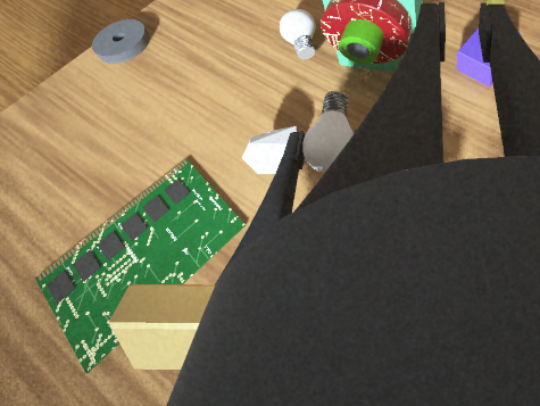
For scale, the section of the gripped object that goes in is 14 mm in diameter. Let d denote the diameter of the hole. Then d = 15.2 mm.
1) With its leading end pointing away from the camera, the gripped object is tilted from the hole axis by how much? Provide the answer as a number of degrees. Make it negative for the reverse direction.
5
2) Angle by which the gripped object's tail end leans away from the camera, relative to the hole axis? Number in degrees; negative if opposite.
-5
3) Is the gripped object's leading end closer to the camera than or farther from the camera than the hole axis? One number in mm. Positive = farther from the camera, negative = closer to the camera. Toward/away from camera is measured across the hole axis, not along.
-0.5
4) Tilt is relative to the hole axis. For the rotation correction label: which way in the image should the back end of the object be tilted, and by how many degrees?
Left, 11°
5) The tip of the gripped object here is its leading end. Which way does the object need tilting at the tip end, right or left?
Right
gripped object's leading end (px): (336, 97)
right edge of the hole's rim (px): (369, 54)
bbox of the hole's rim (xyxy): [346, 42, 369, 58]
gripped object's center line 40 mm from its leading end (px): (327, 161)
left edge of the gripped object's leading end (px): (325, 95)
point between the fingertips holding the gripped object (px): (330, 134)
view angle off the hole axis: 54°
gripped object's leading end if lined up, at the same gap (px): (339, 98)
